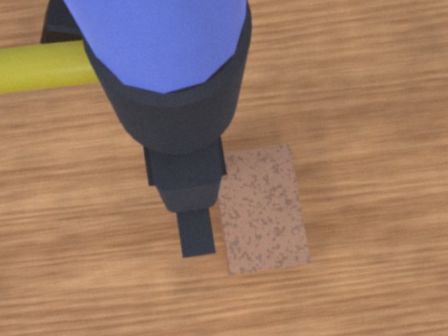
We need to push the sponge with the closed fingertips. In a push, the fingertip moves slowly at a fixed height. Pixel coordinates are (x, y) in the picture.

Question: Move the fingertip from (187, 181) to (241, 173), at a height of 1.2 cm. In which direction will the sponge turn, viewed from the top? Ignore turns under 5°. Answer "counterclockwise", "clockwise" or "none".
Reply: clockwise
